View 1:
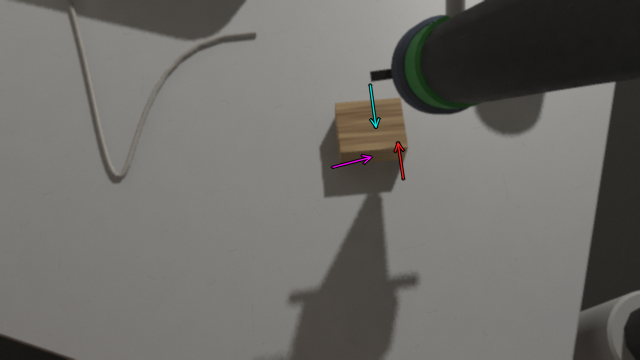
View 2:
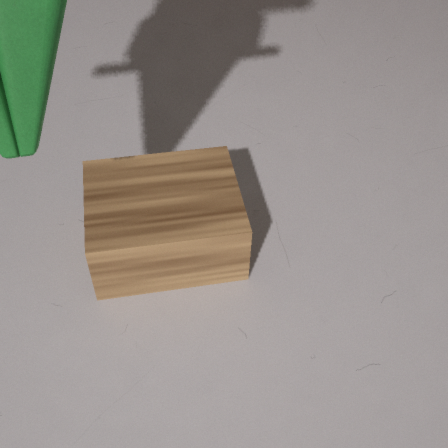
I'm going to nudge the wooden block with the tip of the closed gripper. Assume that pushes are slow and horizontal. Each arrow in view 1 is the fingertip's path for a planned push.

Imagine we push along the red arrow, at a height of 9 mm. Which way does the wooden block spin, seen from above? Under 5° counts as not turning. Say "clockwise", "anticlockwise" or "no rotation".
anticlockwise

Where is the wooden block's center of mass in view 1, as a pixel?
(370, 131)
